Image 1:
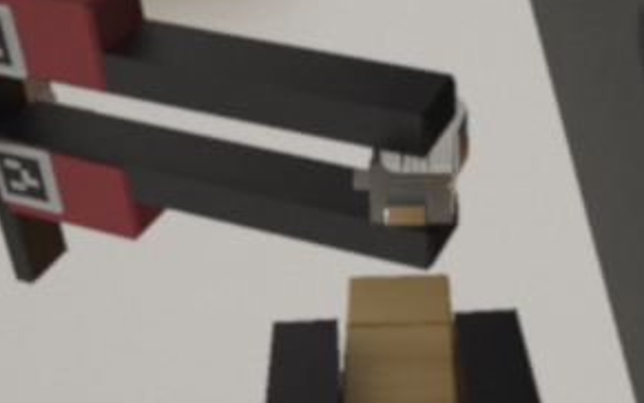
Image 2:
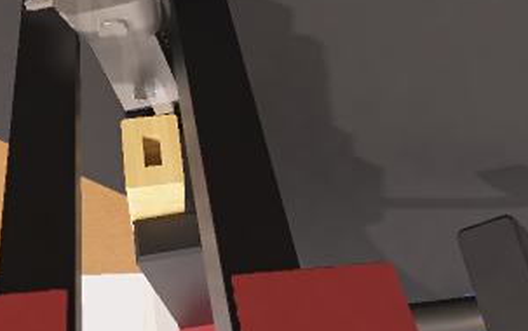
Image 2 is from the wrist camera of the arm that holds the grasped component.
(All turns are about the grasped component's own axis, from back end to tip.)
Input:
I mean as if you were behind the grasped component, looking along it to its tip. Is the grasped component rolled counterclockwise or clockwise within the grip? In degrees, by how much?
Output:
Clockwise, 1°
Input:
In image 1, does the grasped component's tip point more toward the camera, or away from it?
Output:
Toward
